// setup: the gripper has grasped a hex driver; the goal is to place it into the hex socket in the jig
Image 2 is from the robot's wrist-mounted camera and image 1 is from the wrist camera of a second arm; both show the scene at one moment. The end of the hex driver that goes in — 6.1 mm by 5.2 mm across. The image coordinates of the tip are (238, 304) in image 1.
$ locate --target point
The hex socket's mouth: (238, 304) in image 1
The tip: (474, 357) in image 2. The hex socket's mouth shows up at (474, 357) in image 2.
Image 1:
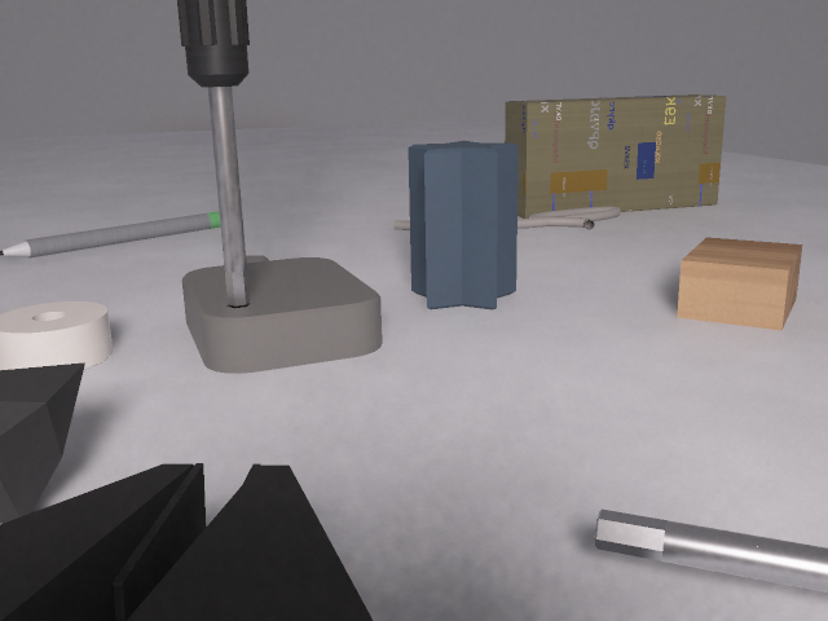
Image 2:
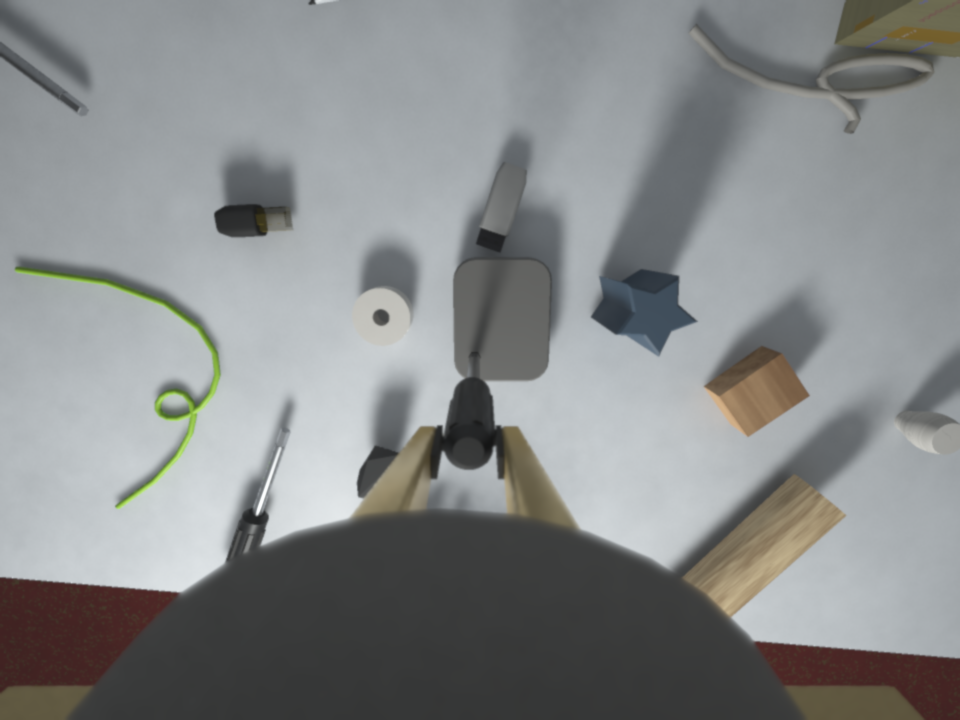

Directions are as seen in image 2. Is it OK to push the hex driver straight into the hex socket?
Yes. It's lined up and straight, so guide it straight in.
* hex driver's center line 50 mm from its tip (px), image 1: (222, 120)
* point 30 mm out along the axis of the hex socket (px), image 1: (229, 197)
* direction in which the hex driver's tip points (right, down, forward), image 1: [0.02, 0.96, 0.29]
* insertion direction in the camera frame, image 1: [0.02, 0.96, 0.28]
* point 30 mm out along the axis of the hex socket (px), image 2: (473, 372)
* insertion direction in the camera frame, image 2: [0.00, -0.25, 0.97]
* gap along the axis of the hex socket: 0 mm
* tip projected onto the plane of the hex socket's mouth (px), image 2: (474, 357)
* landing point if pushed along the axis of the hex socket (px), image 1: (238, 304)
